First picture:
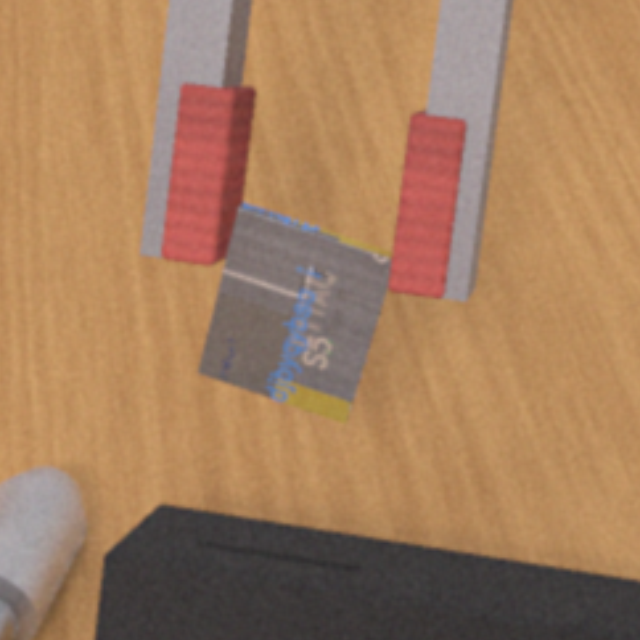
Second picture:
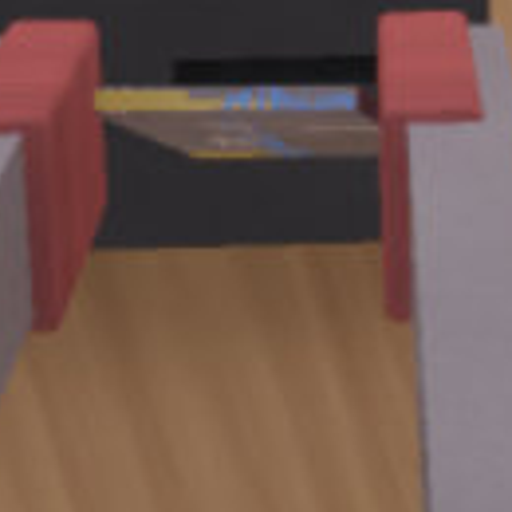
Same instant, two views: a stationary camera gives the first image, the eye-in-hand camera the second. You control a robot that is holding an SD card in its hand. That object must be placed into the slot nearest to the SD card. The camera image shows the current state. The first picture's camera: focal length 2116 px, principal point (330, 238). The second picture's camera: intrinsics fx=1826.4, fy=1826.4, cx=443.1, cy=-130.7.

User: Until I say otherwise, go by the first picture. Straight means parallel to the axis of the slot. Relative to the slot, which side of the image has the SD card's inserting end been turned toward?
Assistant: Left
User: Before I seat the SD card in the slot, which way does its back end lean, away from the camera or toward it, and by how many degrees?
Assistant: Toward the camera, by 29.5 degrees.
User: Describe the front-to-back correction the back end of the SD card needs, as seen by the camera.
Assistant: Leaning away from the camera
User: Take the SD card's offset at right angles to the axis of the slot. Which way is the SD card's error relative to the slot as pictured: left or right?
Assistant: Left
